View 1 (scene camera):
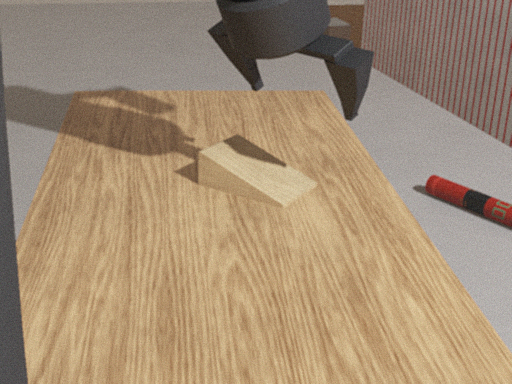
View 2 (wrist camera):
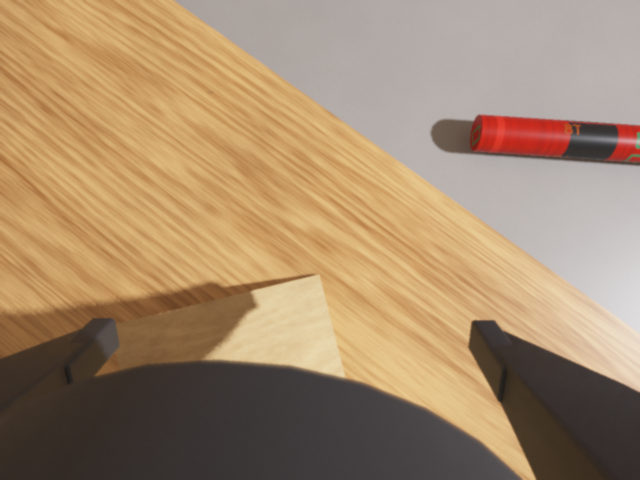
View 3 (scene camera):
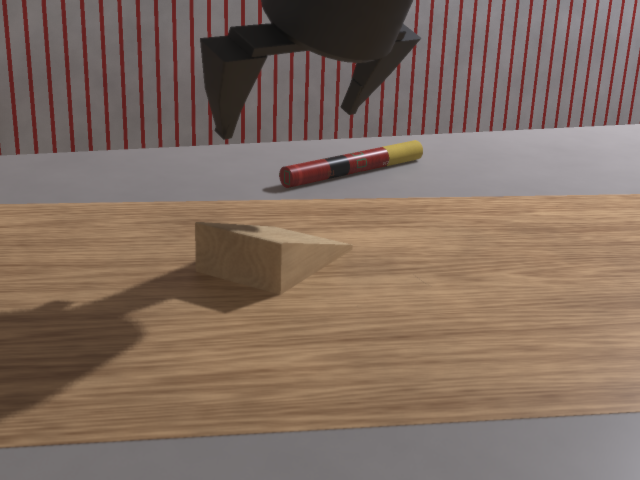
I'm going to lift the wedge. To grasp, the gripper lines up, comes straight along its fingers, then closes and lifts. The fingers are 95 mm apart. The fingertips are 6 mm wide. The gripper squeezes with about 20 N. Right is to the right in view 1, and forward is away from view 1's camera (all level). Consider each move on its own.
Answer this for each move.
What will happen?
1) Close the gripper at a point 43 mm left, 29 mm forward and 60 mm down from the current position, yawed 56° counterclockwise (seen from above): It slips out as the fingers close.
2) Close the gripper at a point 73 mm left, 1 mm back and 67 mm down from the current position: A finger catches its edge, and pushes it aside.
